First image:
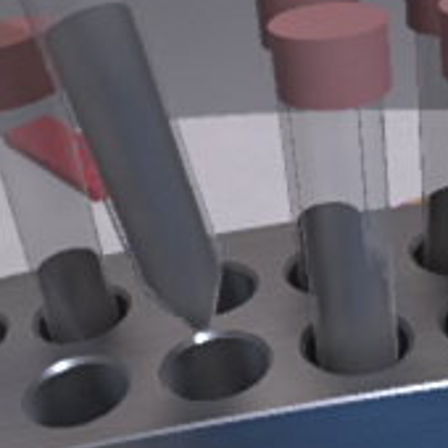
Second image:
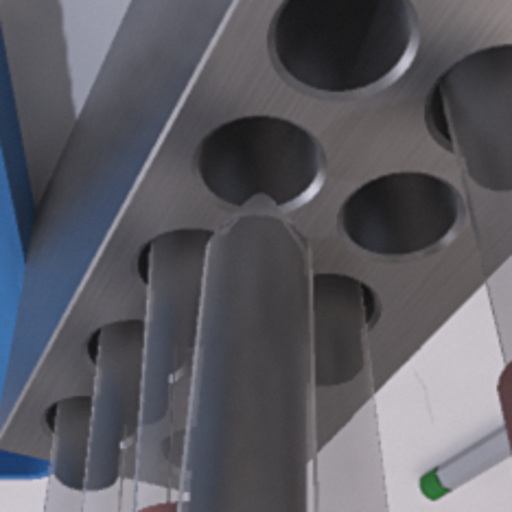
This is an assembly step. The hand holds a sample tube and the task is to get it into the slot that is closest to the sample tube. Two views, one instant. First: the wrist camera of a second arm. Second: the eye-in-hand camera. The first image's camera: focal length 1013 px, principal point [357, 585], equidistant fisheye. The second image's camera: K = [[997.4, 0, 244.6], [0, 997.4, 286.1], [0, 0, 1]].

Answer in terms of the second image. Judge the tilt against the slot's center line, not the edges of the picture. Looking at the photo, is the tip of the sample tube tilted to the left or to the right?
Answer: To the right.
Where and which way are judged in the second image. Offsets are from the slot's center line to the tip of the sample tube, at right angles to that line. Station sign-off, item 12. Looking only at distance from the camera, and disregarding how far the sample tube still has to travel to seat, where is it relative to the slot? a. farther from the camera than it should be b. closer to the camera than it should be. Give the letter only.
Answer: b
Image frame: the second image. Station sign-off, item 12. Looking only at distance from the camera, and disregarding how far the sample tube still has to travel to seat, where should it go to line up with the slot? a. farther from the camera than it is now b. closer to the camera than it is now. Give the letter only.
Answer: a
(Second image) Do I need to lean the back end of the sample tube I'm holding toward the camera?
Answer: No.
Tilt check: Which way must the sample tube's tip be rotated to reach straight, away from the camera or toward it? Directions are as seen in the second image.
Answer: The tip must be rotated 9° toward the camera.
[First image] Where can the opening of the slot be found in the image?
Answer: [215, 363]
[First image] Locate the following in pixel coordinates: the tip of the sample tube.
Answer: [202, 326]
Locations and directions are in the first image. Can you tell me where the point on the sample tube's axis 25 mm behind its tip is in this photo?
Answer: [156, 207]
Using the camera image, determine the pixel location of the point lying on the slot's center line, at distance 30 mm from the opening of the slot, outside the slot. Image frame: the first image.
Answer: [184, 210]
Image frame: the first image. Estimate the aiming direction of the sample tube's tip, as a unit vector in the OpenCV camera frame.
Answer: [0.16, 0.52, 0.84]
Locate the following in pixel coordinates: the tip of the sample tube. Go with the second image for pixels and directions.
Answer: [260, 204]
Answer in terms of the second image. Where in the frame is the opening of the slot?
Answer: [259, 168]
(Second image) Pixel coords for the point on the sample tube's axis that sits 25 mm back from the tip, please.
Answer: [255, 323]
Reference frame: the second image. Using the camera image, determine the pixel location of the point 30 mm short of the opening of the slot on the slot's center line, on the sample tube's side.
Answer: [264, 329]
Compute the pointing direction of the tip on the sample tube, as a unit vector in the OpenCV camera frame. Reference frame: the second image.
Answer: [0.04, -0.63, 0.77]
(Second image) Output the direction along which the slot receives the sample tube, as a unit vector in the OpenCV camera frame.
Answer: [-0.01, -0.74, 0.67]
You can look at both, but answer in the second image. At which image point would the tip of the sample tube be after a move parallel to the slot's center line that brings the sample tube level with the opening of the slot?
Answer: [259, 164]
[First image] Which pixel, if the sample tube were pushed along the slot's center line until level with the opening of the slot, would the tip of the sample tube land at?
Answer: [210, 365]
